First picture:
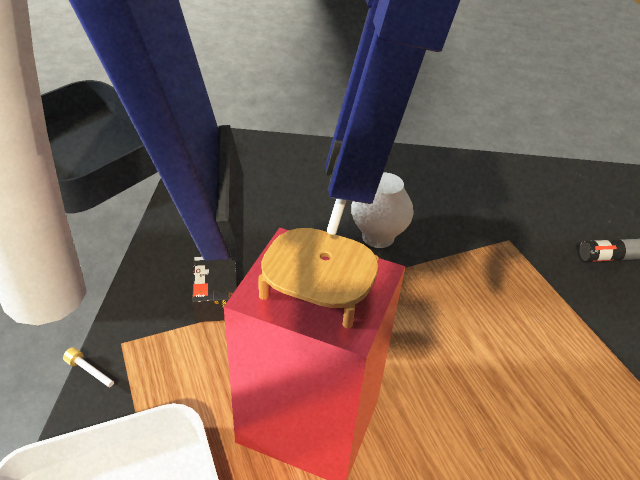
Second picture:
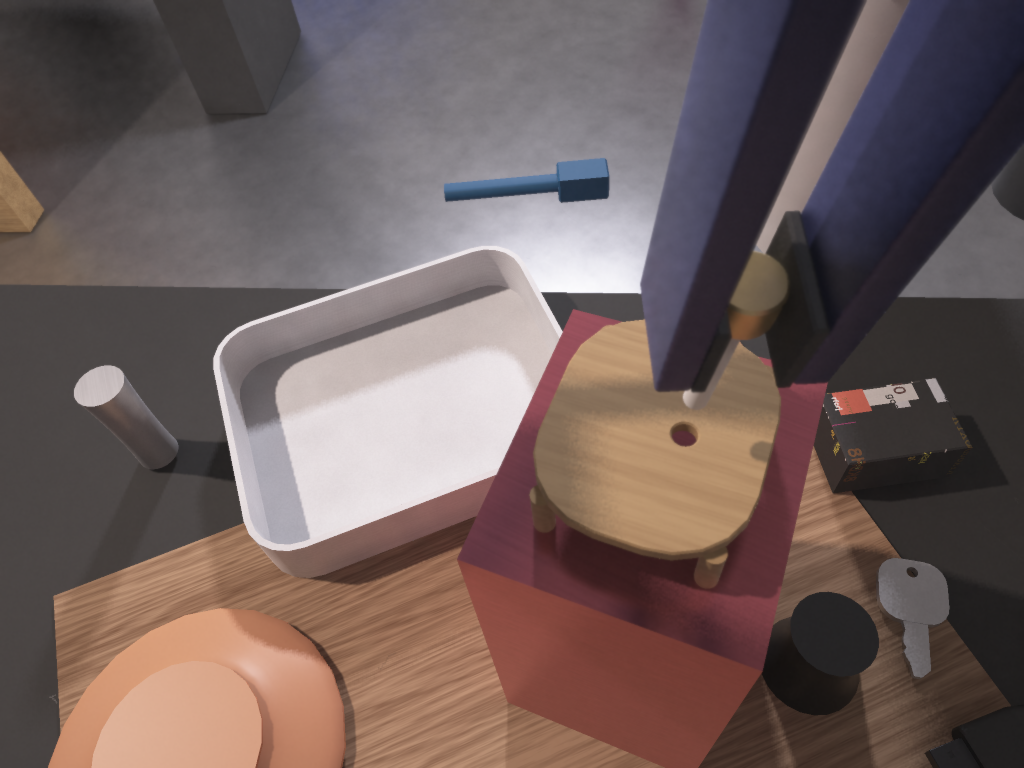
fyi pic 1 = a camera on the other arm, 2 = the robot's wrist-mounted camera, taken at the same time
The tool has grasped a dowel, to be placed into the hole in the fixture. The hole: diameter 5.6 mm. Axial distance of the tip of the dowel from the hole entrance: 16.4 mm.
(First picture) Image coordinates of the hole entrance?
[325, 255]
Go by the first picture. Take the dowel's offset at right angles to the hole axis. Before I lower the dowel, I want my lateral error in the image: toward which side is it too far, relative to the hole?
The right.
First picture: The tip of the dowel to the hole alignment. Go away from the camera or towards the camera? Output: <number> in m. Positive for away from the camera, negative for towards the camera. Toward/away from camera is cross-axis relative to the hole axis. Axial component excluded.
0.000
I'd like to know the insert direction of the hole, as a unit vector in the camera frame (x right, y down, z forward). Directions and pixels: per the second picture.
[0.08, 0.57, 0.82]
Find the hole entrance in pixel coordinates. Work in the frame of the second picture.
[684, 434]
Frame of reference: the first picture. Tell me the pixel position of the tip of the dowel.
[331, 231]
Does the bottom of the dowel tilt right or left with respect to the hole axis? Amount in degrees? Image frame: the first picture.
left, 10 degrees
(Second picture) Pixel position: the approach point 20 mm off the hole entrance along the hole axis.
[695, 379]
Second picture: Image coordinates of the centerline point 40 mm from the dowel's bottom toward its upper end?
[748, 287]
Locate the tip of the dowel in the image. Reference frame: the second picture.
[695, 398]
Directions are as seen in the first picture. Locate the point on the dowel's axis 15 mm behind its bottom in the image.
[339, 206]
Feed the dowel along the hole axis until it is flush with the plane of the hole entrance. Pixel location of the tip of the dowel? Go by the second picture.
[686, 442]
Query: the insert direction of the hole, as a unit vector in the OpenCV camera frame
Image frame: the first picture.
[-0.06, 0.74, 0.67]
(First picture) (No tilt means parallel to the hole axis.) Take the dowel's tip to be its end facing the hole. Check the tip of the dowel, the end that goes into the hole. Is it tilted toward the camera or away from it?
Toward the camera
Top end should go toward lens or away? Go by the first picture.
toward
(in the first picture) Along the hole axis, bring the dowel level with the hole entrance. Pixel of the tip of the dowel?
[329, 255]
